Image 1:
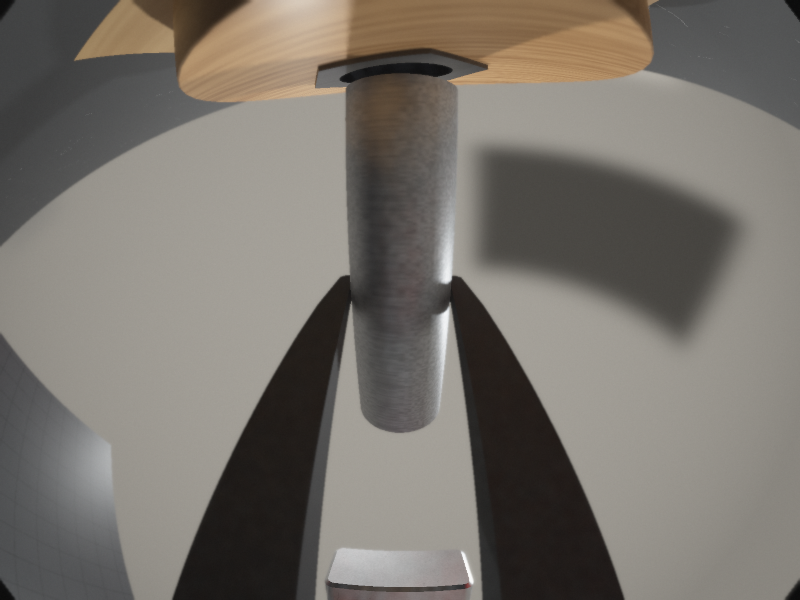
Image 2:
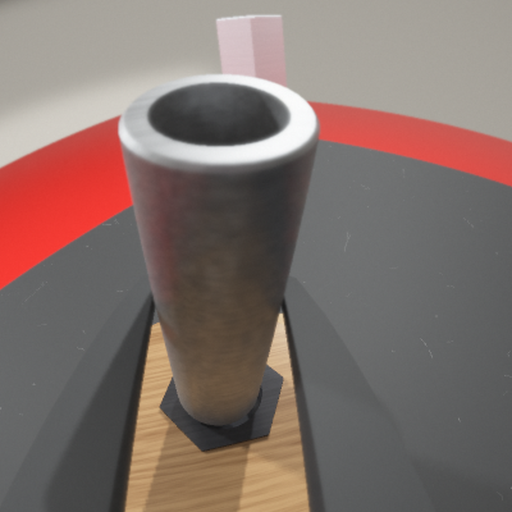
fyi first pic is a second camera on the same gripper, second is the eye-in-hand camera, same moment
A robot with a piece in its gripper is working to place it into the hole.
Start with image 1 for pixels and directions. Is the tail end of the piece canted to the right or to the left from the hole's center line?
Left
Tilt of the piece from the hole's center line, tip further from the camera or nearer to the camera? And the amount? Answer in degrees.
9 degrees further
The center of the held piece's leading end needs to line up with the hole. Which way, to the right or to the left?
Left
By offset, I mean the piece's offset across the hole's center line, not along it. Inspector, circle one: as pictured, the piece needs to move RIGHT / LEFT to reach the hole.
Left
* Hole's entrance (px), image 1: (396, 74)
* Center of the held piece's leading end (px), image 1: (401, 90)
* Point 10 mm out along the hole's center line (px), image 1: (398, 102)
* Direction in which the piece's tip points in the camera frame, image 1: [0.00, -0.91, -0.41]
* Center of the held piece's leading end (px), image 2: (218, 386)
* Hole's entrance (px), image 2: (222, 392)
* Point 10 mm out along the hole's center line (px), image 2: (220, 381)
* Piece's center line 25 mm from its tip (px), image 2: (218, 362)
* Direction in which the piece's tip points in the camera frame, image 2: [0.00, 0.55, 0.83]
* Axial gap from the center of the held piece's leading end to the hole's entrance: 5.8 mm
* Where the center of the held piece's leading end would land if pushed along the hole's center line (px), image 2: (219, 392)
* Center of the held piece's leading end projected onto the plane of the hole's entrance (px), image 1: (400, 73)
